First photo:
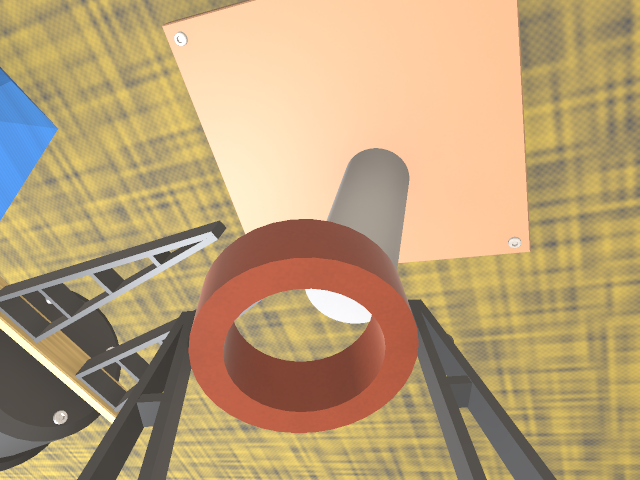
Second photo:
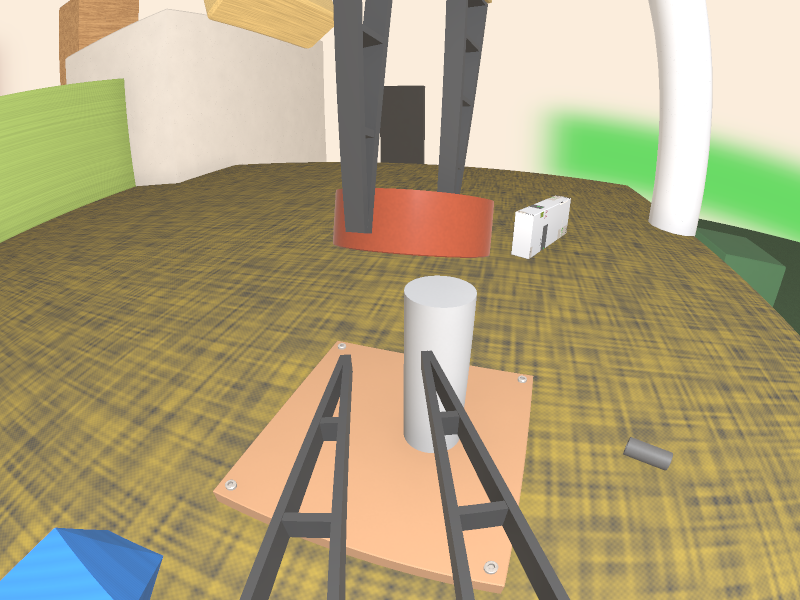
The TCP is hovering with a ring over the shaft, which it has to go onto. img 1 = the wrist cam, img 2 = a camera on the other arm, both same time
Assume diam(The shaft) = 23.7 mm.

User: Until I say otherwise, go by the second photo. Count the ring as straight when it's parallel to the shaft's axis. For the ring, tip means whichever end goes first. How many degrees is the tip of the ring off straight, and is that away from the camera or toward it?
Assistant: 16°, toward the camera
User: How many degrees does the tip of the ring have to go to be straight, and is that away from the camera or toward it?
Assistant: 16°, away from the camera
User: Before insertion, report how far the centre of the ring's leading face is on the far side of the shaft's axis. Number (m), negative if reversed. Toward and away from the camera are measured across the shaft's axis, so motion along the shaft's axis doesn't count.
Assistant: -0.0042
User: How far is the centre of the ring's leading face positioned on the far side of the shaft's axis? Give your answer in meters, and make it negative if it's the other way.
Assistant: -0.0042
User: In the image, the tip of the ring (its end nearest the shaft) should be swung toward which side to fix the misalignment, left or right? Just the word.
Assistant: right
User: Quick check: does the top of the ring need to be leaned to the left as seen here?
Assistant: Yes.
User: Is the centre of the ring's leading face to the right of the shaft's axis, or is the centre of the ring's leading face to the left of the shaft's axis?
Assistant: left
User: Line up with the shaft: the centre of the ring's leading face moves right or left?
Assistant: right
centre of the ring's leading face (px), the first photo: x=302, y=308
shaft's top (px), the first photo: x=348, y=290
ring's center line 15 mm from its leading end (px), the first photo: x=304, y=352
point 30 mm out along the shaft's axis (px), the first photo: x=325, y=379
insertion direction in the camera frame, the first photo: [0.21, -0.56, 0.81]
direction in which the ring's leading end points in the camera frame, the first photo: [-0.06, -0.49, 0.87]
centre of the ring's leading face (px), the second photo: x=411, y=248
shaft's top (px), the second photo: x=440, y=290
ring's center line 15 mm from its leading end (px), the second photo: x=414, y=198
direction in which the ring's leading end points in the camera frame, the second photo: [-0.07, 0.98, 0.20]
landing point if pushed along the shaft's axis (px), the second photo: x=410, y=295
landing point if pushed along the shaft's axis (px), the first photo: x=317, y=267
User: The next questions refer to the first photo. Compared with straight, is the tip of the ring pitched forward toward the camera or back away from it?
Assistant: The tip is pitched back away from the camera.
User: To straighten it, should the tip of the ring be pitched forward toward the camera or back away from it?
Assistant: The tip should be pitched forward toward the camera.
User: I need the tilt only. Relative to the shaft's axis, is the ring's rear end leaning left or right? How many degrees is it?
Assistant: right, 14°
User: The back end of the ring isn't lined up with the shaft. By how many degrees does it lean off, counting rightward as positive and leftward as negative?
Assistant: +14°
